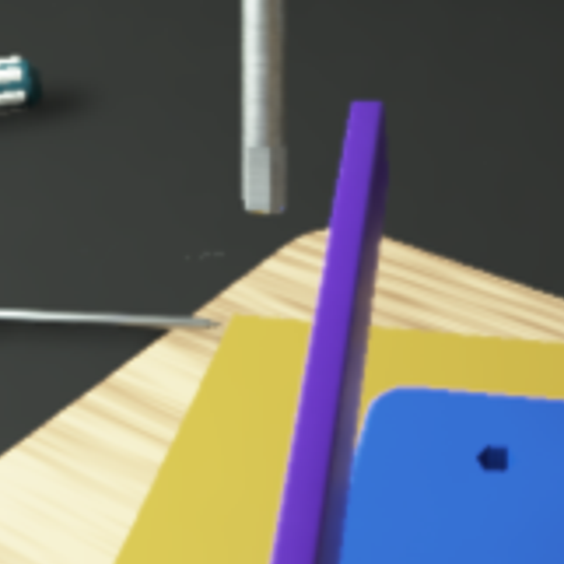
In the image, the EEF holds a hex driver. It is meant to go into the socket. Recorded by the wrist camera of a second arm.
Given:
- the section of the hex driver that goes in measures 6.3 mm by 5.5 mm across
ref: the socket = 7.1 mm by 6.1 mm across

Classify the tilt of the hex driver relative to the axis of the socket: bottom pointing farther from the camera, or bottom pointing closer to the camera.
closer
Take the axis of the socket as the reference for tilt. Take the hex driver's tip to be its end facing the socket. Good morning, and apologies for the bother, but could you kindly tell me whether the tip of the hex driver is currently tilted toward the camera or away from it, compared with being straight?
Toward
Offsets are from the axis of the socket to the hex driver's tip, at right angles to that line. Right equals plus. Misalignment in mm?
-35.8 mm
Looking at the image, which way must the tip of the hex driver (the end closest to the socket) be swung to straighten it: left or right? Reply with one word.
right
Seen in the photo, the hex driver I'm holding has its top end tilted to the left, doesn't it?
No
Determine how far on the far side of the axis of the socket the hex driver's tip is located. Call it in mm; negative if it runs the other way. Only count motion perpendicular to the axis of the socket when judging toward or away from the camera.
6.5
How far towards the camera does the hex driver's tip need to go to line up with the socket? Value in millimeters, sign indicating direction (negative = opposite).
6.5
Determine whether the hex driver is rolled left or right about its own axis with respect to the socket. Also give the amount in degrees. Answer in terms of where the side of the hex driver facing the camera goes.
Can't tell exactly from this view: somewhere between 19° left and 13° right. A closer look or another angle would help.
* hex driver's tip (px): (264, 210)
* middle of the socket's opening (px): (496, 458)
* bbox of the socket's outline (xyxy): [476, 445, 516, 472]
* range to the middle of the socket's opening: 23.4 cm
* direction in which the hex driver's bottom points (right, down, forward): [-0.03, 0.99, 0.15]
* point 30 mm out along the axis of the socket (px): (500, 311)
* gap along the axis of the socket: 45.4 mm
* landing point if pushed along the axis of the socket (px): (280, 440)
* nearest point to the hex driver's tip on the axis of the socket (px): (503, 227)
